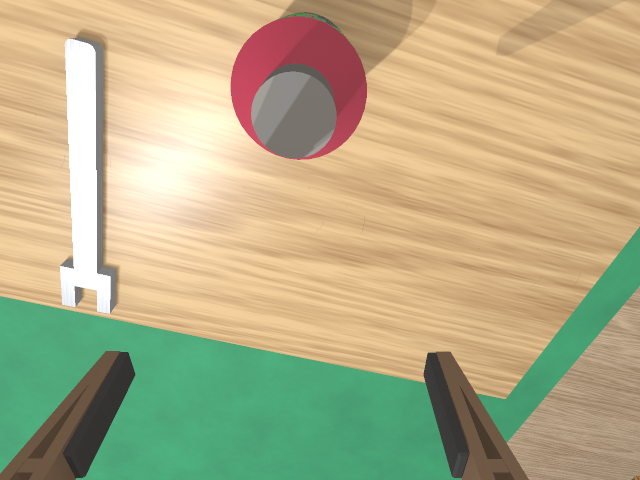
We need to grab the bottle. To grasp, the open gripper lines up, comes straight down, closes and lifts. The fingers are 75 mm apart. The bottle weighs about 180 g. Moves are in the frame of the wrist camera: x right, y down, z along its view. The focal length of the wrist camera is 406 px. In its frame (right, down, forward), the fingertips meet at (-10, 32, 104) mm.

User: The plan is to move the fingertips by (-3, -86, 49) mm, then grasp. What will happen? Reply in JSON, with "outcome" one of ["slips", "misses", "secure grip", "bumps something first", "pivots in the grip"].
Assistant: {"outcome": "secure grip"}

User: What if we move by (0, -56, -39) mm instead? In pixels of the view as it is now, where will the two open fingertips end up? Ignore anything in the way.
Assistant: (23, 88) and (489, 90)
